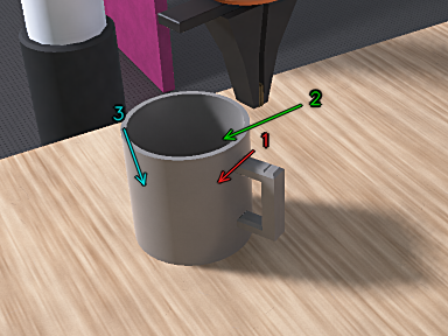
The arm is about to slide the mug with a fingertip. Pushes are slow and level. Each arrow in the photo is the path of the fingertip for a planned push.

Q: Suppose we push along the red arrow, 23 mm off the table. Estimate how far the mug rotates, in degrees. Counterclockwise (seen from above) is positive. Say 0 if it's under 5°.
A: 0
